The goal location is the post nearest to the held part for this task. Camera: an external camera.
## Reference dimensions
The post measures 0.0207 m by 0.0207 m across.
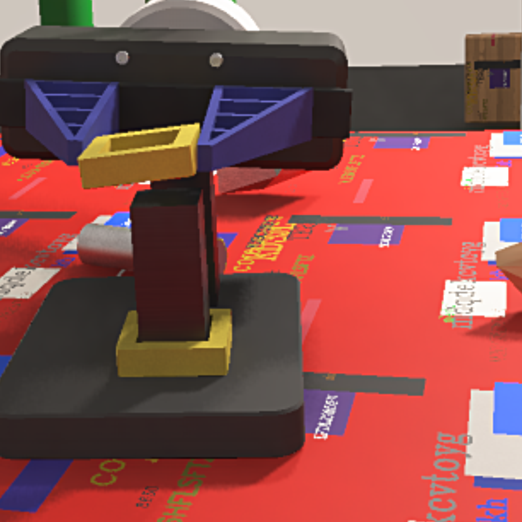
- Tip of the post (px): [166, 197]
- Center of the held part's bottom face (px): [144, 170]
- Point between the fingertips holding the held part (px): [139, 155]
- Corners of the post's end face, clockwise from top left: [137, 190], [202, 187], [197, 205], [129, 207]
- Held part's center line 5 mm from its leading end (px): [142, 154]
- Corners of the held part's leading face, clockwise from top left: [100, 164], [203, 151], [194, 176], [81, 190]
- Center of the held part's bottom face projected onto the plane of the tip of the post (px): [146, 196]
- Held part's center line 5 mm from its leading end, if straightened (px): [143, 154]
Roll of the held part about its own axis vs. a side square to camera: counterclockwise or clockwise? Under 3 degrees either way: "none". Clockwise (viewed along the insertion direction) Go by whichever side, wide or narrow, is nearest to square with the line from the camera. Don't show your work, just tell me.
Clockwise
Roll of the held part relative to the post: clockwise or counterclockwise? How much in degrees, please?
Clockwise, 0.9 degrees
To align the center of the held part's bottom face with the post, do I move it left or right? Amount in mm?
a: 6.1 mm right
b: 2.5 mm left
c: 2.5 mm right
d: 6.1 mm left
a
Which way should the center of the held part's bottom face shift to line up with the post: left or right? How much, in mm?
Right, 6.1 mm
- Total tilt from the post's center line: 5.1 degrees
